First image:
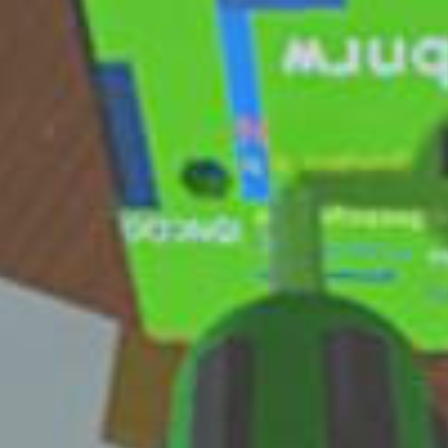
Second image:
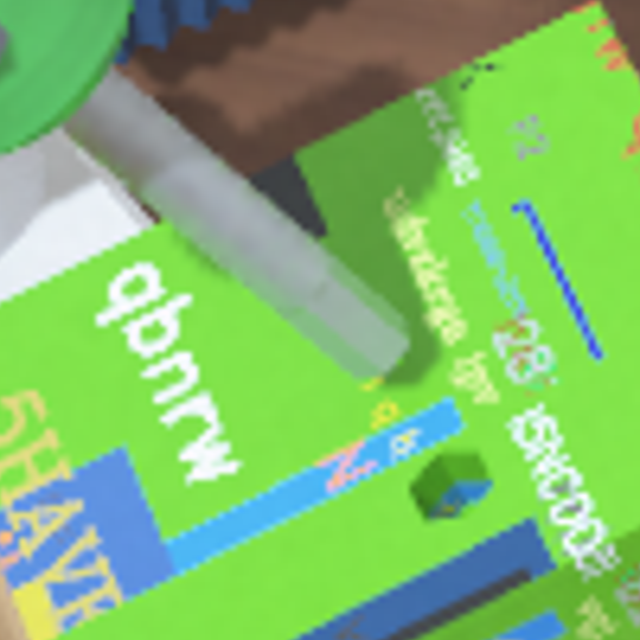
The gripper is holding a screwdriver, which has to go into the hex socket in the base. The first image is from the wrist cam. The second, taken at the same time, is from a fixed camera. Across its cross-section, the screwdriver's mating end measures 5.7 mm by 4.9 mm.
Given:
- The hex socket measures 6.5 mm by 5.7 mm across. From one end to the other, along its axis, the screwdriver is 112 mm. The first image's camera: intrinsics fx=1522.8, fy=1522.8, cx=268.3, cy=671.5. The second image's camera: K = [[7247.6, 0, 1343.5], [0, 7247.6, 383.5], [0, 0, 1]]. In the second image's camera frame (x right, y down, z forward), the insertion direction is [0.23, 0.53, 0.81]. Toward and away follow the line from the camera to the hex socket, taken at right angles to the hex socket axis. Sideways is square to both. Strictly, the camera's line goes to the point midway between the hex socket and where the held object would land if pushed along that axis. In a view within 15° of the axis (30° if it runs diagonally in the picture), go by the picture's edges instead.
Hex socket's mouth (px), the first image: (206, 179)
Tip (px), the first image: (295, 204)
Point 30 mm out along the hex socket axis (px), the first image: (153, 375)
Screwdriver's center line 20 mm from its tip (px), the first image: (297, 290)
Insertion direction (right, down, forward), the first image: [0.15, -0.83, 0.54]
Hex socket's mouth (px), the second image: (450, 485)
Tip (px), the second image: (382, 350)
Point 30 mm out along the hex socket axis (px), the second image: (304, 255)
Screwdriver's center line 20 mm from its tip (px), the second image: (208, 202)
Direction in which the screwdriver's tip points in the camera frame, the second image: [0.52, 0.51, 0.68]
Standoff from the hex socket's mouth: 4 mm
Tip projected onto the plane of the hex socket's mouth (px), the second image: (401, 380)
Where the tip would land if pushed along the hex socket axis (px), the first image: (300, 179)
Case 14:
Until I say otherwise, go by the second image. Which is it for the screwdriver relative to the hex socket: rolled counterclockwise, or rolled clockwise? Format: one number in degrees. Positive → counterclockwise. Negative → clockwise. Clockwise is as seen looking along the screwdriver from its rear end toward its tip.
-5
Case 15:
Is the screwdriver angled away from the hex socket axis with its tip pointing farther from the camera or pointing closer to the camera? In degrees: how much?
12 degrees closer
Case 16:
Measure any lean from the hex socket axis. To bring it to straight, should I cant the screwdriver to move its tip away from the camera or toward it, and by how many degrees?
Tip away from the camera, 12°
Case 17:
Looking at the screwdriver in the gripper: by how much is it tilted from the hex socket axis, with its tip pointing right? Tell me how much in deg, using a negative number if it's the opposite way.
14
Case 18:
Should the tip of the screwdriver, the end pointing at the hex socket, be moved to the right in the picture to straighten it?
No
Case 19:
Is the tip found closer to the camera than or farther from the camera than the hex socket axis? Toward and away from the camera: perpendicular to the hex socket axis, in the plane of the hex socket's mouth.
Farther
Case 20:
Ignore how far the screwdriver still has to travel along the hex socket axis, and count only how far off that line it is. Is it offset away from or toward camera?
Away
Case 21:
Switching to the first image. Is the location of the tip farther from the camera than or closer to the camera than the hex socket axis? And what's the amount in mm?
3 mm closer
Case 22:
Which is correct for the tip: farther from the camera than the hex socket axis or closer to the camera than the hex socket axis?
Closer
